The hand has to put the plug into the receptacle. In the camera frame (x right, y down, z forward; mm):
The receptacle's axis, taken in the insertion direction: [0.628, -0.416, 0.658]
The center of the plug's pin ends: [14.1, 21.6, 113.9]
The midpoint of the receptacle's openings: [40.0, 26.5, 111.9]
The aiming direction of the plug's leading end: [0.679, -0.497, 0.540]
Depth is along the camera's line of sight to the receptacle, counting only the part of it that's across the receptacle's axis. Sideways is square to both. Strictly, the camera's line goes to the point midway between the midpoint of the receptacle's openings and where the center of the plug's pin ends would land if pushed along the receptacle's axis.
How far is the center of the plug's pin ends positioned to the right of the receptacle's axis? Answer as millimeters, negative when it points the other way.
-22.4

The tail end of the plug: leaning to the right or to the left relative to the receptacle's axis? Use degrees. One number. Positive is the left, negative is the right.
1

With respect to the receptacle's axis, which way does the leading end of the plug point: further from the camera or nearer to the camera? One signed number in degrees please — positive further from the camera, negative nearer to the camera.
-9
